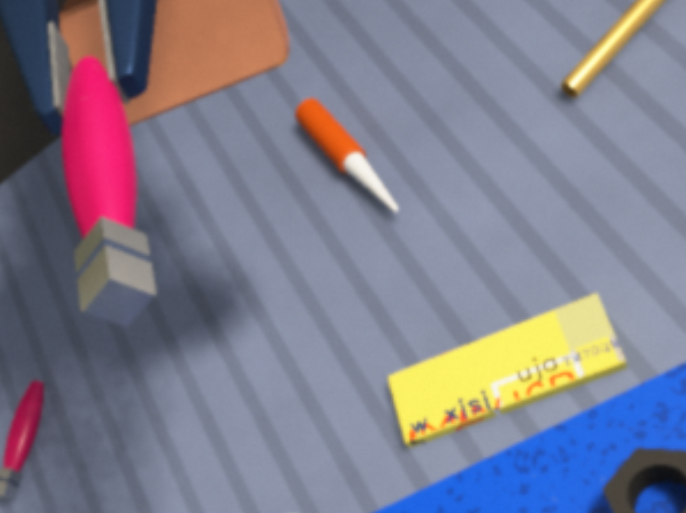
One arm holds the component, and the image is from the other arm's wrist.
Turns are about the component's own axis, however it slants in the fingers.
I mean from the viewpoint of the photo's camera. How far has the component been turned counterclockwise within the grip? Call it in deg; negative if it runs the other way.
31
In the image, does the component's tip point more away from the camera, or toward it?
Toward
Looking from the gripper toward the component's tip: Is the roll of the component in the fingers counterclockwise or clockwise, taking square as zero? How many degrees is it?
Clockwise, 31 deg
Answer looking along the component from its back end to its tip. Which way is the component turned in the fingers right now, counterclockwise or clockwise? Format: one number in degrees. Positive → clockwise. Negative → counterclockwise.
31
